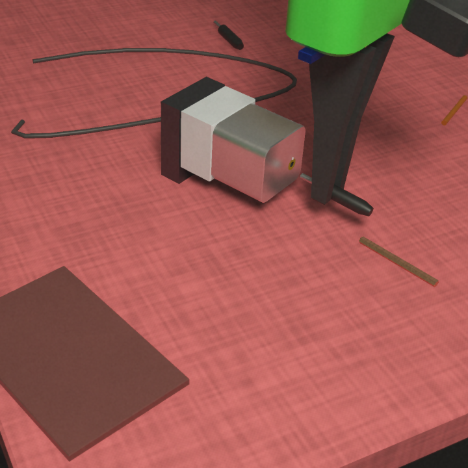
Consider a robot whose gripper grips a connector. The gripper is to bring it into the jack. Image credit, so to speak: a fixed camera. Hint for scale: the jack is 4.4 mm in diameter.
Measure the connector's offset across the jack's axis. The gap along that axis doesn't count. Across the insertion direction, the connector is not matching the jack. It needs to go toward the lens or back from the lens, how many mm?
Toward the lens, 3.0 mm.

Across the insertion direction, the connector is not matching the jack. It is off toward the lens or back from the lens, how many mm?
Back from the lens, 3.0 mm.

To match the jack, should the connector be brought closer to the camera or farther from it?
Closer

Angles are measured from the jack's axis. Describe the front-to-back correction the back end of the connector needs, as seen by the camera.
Leaning toward the camera

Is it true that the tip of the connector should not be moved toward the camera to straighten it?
Yes

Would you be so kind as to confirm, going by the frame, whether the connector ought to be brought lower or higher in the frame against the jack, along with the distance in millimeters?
Higher, 4.2 mm

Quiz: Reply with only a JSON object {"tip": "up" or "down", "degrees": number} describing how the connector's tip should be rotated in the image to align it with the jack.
{"tip": "down", "degrees": 2}

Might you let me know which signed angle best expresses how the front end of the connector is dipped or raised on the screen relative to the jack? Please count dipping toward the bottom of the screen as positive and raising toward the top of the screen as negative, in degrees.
-2°
